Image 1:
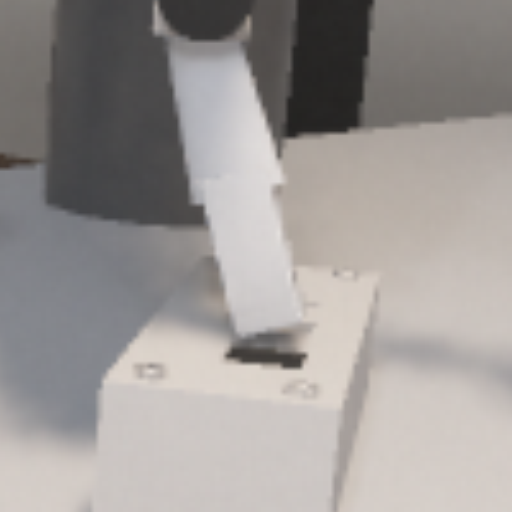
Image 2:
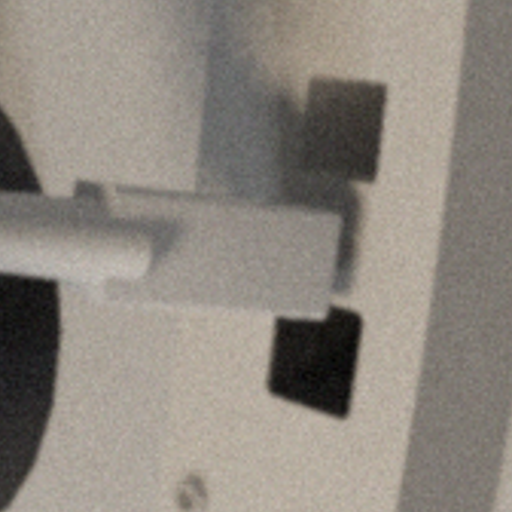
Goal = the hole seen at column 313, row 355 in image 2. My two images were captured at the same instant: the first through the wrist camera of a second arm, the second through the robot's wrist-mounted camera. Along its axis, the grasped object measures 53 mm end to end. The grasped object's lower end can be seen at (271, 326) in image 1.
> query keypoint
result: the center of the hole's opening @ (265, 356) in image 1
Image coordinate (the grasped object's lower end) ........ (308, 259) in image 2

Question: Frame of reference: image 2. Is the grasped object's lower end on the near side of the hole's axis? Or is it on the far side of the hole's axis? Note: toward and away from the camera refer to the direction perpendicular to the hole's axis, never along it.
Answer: Near side
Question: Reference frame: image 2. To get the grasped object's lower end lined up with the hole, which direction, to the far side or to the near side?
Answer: Far side
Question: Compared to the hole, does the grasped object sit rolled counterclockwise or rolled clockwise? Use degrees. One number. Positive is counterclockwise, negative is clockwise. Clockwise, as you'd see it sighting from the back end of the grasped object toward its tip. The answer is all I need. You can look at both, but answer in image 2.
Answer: 3
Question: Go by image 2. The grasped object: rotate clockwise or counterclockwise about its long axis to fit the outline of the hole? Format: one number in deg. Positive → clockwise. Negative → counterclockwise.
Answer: 3
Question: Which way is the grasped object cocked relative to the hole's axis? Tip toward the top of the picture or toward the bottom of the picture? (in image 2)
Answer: Down
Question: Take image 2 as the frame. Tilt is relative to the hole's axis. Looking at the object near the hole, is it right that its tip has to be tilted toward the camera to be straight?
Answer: No
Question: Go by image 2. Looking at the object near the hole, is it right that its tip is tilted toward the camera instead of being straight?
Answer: Yes
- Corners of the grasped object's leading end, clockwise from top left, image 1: (242, 329), (304, 314), (301, 323), (237, 338)
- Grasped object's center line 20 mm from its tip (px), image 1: (238, 191)
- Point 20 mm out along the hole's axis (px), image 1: (279, 215)
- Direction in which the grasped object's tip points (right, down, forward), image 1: [0.24, 0.96, 0.15]
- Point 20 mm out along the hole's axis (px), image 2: (168, 378)
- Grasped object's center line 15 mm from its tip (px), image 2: (167, 247)
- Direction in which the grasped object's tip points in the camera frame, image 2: [0.91, 0.10, 0.40]
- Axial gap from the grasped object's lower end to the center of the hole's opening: 2.4 mm
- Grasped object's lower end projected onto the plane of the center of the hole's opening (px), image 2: (323, 259)
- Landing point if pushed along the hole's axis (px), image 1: (269, 342)
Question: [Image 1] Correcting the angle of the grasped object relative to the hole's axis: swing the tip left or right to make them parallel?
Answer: Left
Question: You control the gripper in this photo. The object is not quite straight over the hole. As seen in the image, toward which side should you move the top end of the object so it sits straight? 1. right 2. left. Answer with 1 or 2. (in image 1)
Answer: 1
